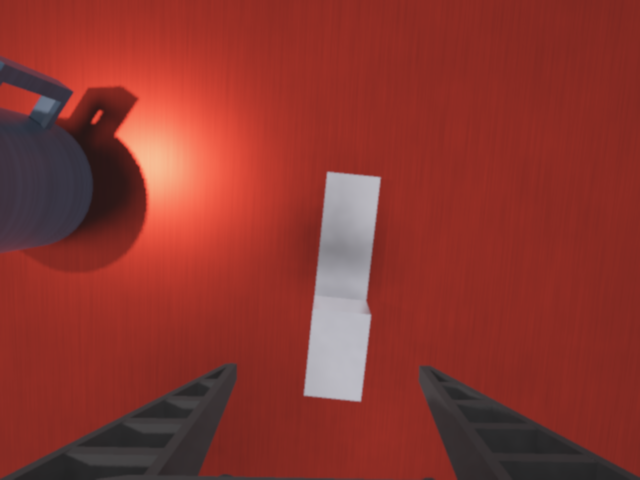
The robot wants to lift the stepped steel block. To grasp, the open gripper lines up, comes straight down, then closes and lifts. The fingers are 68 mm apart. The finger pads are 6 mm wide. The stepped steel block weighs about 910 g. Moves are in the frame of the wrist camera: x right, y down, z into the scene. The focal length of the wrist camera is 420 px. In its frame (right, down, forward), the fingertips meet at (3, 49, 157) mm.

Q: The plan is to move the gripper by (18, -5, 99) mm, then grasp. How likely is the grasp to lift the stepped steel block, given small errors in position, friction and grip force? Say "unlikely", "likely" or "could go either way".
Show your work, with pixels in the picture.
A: Open fingertips: (297, 312) and (409, 313)
Their height above the table: 30 mm
Way in: clear.
The fingers overlap it by 16 mm from their tips.
Width at the pads: 33 mm
Once gripped, the pads press on it head-on.
Weight: about 910 g
Center of mass: (339, 307), 1 mm horizontally from the middle of where it's gripped
The pads can hold that.
Answer: likely

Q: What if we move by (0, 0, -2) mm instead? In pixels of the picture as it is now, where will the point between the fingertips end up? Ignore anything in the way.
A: (327, 373)

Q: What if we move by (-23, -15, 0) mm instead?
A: (264, 333)
